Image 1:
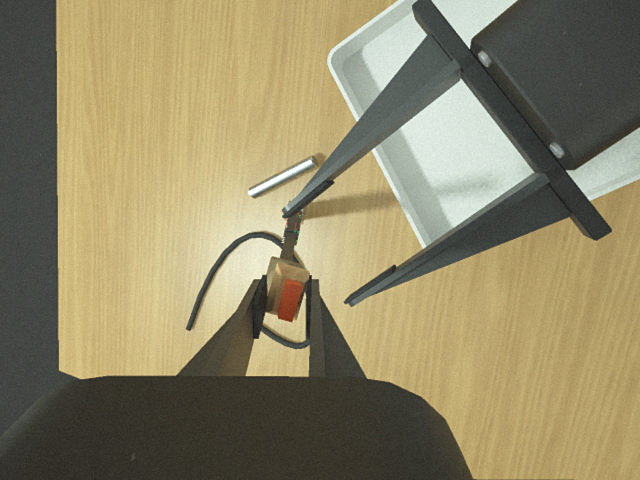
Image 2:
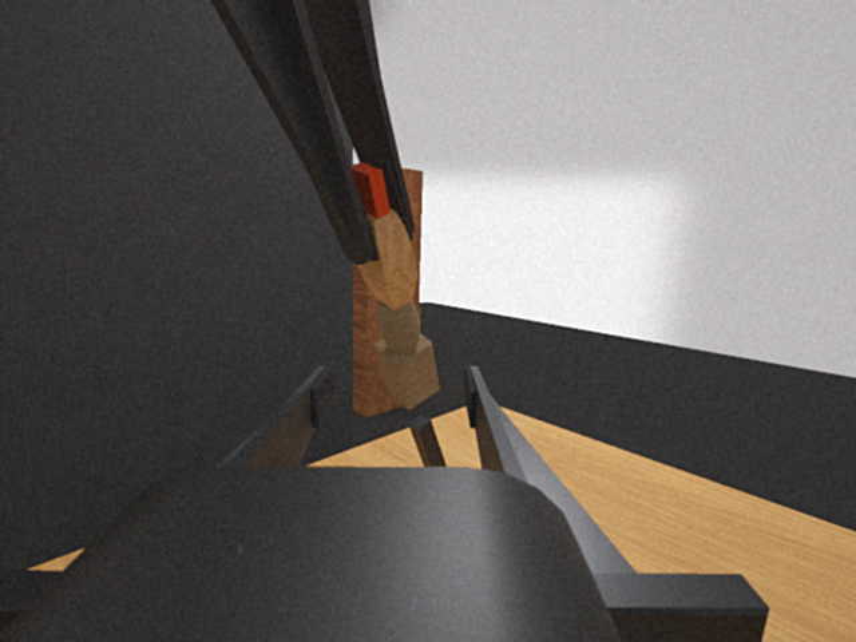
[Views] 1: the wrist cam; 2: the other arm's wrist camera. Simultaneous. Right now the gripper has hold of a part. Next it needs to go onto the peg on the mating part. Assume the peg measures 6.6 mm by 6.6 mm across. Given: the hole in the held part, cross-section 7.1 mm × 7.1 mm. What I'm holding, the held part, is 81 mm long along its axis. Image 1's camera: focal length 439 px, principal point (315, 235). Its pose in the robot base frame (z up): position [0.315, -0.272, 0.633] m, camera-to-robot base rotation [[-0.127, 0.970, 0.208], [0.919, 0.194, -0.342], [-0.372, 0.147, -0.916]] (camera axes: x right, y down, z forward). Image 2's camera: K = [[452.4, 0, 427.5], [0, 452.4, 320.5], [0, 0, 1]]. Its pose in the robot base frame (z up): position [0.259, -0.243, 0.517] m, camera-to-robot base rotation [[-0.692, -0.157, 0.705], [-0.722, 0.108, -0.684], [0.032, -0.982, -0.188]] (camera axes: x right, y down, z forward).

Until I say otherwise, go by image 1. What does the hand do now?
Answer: Tilt the part's back end 3° to the left and 16° further from the camera, pivoting on its leading end. Roll it 4° anticlockwise, as seen from its back end. Shift the part 0.42 cm further from the camera. Then push it straight on.

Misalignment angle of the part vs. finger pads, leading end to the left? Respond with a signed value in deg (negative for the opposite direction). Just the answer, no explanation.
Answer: 6

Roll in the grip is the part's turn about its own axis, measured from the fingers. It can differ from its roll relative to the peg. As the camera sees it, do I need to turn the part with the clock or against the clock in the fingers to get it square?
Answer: against

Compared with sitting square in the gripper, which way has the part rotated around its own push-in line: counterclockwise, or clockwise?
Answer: It has rotated clockwise, by 16 degrees.
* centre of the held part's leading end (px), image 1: (282, 275)
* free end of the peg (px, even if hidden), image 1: (283, 271)
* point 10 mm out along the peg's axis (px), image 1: (281, 278)
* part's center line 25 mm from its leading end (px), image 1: (283, 281)
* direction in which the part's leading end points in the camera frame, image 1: [-0.10, 0.00, 0.99]
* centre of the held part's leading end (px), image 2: (413, 389)
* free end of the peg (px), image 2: (419, 422)
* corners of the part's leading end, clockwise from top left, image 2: (386, 389), (417, 369), (440, 389), (409, 411)
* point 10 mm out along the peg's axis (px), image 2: (412, 401)
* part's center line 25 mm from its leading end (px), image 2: (401, 337)
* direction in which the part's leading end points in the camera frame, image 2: [0.13, 0.78, 0.62]
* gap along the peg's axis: 1.71 cm
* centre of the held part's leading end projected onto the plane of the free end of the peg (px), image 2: (426, 425)
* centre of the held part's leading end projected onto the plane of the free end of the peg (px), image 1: (284, 263)

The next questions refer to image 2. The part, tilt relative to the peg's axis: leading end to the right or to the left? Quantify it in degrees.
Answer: 5° left
